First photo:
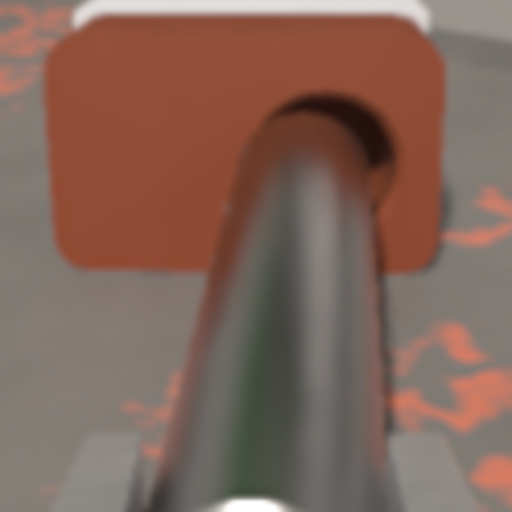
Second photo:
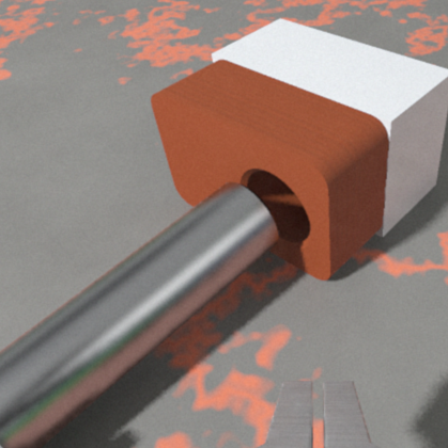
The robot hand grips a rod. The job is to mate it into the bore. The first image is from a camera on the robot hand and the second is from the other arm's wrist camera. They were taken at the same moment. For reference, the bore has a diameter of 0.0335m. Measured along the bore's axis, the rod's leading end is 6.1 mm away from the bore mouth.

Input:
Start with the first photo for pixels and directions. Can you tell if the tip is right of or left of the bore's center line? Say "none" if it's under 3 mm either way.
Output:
Left

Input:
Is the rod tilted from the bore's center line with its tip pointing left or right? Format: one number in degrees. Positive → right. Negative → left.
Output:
3

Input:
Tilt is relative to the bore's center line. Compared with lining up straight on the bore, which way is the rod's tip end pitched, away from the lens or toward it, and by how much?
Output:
Toward the lens, 4°

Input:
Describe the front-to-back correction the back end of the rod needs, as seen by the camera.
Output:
Leaning toward the camera

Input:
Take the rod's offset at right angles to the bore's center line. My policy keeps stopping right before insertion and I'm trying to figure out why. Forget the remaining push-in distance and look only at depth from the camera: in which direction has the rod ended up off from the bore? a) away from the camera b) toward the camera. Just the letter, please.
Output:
b
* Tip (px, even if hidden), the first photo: (303, 174)
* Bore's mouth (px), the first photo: (326, 168)
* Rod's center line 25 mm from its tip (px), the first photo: (298, 219)
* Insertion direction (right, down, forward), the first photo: [0.04, -0.33, 0.94]
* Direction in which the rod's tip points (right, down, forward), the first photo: [0.08, -0.40, 0.91]
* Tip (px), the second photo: (253, 212)
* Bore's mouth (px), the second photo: (274, 210)
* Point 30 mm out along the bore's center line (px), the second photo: (219, 254)
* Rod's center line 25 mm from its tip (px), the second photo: (205, 250)
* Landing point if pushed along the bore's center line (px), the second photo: (263, 204)
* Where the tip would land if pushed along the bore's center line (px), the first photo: (303, 166)
